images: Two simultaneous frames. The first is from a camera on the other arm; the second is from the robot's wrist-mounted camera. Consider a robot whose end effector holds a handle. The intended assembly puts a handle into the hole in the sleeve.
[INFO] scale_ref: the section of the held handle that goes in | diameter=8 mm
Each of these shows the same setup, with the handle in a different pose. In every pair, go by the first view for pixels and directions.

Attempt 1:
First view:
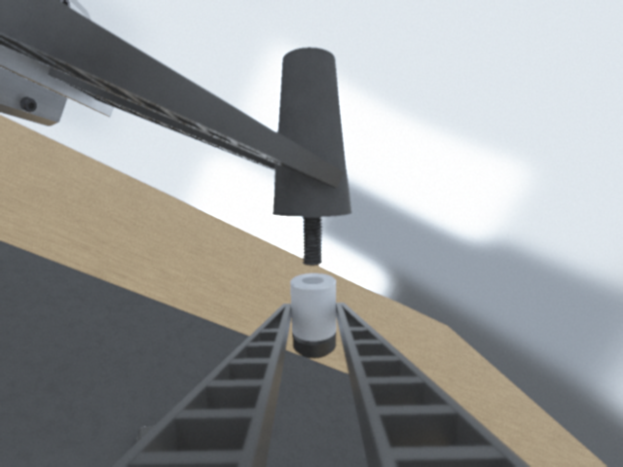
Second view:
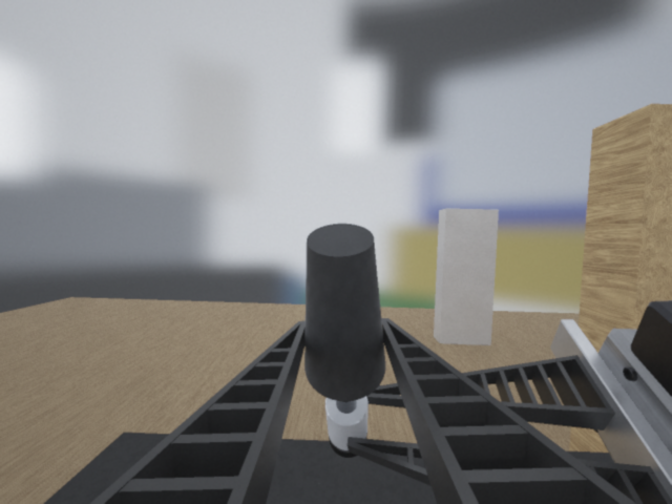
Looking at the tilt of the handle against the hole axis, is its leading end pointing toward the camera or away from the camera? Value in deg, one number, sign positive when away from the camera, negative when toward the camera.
0
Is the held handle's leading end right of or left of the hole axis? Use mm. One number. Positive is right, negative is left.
0.0
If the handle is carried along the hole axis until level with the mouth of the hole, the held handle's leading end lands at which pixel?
(313, 280)

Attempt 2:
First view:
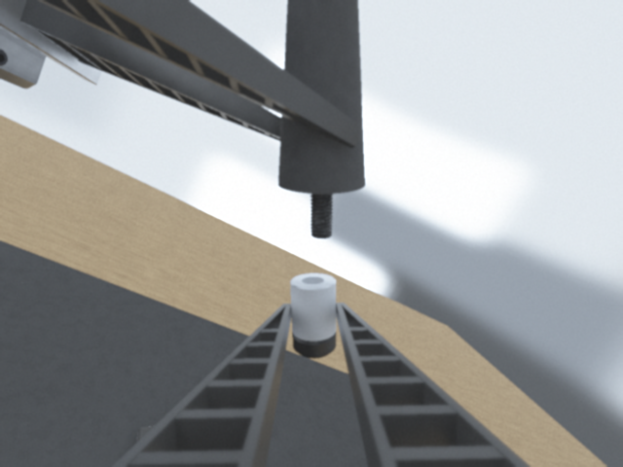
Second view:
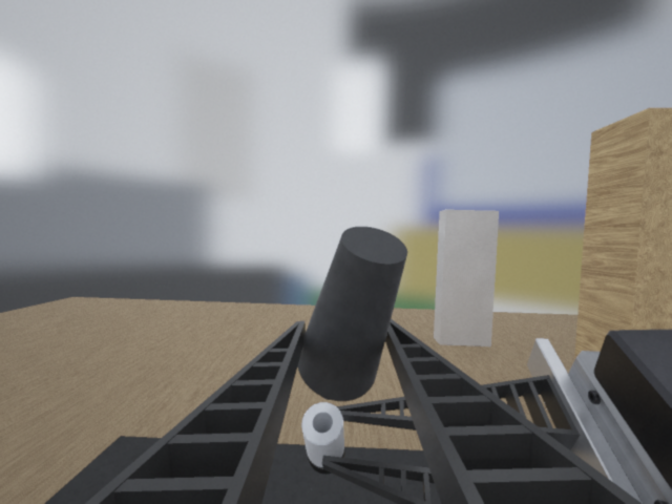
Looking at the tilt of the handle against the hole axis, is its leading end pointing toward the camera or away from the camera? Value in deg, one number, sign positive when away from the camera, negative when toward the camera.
13
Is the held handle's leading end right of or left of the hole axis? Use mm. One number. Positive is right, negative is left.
3.3
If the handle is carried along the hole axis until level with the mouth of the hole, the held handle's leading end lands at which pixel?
(321, 282)
